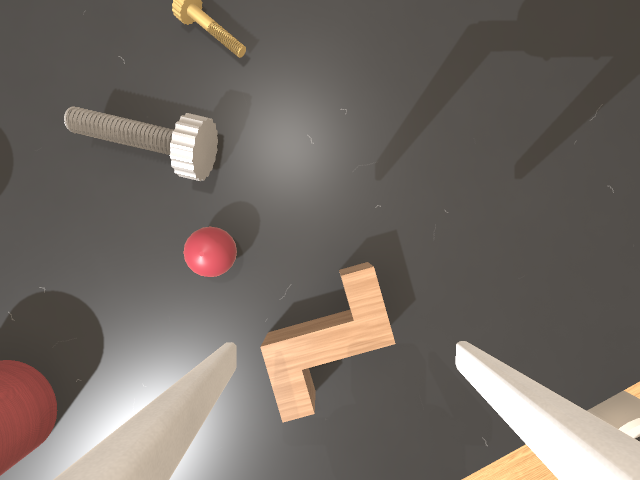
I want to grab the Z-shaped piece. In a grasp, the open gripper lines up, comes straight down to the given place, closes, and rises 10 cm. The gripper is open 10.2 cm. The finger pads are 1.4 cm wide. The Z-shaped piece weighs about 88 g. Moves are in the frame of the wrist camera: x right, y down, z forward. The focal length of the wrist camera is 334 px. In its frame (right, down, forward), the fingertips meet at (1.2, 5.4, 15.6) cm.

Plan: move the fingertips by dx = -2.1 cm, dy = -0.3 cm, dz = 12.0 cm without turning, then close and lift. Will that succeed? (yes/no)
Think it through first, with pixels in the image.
Open fingertips: (247, 301) and (371, 301)
Their height above the table: 0.9 cm
Way in: a finger hits the Z-shaped piece at (380, 302).
Answer: no
